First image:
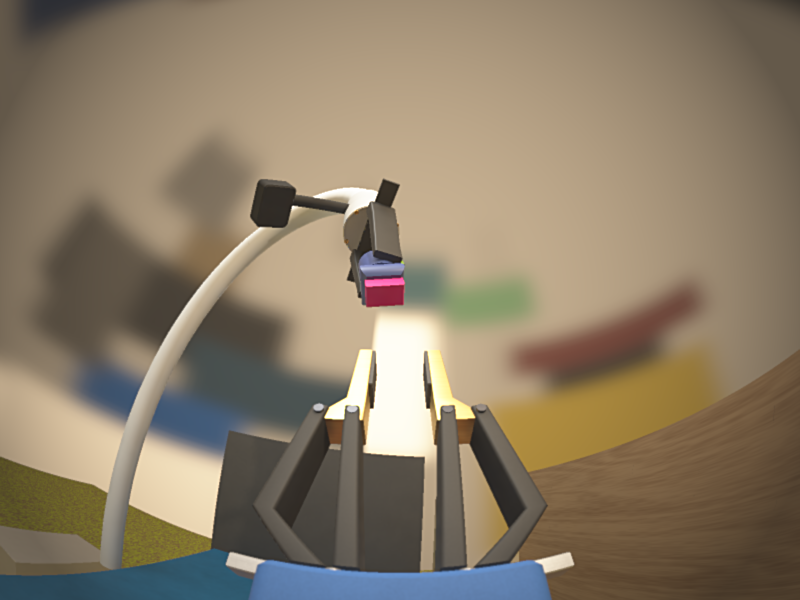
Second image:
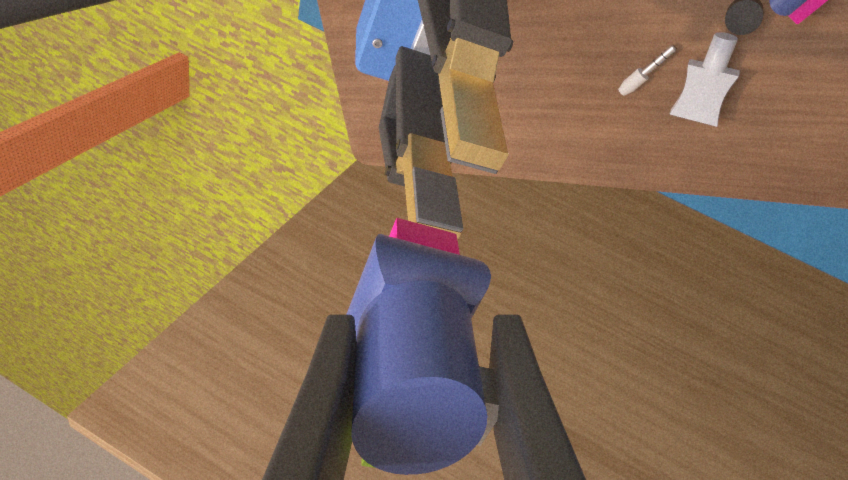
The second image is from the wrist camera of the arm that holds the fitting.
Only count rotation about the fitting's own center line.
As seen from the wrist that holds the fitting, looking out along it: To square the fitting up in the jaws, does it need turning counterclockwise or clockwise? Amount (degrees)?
Counterclockwise, 20°

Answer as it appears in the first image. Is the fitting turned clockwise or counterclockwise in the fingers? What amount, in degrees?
Counterclockwise, 20°

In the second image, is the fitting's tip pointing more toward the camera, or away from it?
Away
